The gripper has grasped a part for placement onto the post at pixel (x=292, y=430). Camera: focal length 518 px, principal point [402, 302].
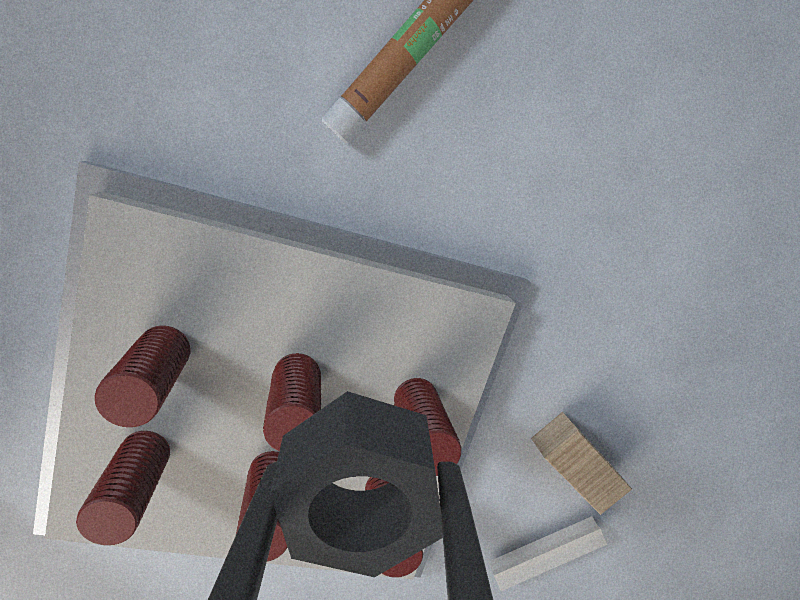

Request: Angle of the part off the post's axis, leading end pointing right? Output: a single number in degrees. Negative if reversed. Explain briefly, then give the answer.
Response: Leading end at [361, 456]
20 mm back along its center line: [360, 514]
If it were straight, that would be at [368, 506]
The difference has a component of 7.4 px left
At about 4.18 px/mm, that's 7.4 / 4.18 = 1.8 mm
Its rear end leans asin(1.8 / 20) = 5° that way, so its leading end points right
=> 5

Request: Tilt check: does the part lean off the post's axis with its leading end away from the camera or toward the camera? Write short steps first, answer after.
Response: Leading end at [361, 456]
20 mm back along its center line: [360, 514]
If it were straight, that would be at [368, 506]
The difference has a component of 8.5 px away from the camera
At about 3.45 px/mm, that's 8.5 / 3.45 = 2.5 mm
Its rear end leans asin(2.5 / 20) = 7° that way, so its leading end points toward the camera
=> toward

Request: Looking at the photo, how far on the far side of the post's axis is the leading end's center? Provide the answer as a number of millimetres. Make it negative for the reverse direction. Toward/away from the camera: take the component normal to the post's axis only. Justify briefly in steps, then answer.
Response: Leading end at [361, 456], post at [292, 430]
Gap along the axis ≈ 66.3 mm
Pushed straight on, it lands at [348, 357]
Its miss has a component of 70.6 px toward the camera
Scale that way ≈ 2.23 px/mm
Offset = 70.6 / 2.23 = 31.7 mm
=> -31.7

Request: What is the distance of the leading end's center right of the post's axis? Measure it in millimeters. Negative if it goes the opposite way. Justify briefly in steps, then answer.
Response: Leading end at [361, 456], post at [292, 430]
Gap along the axis ≈ 66.3 mm
Pushed straight on, it lands at [348, 357]
Its miss has a component of 56.6 px right
Scale that way ≈ 2.53 px/mm
Offset = 56.6 / 2.53 = 22.4 mm
=> 22.4
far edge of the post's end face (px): [292, 453]
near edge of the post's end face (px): [291, 406]
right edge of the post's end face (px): [319, 428]
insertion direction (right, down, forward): [-0.15, -0.31, 0.94]
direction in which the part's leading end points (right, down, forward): [-0.06, -0.43, 0.90]
